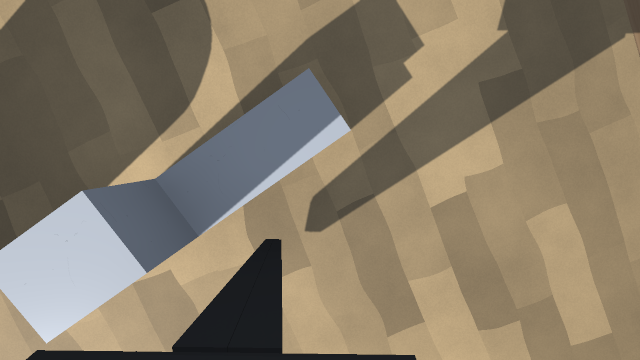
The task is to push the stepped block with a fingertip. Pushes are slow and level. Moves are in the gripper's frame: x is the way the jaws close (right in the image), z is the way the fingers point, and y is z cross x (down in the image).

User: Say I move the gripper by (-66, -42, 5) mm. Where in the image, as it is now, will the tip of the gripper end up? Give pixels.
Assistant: (130, 160)

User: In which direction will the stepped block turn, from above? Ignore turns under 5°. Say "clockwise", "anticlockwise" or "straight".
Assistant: anticlockwise
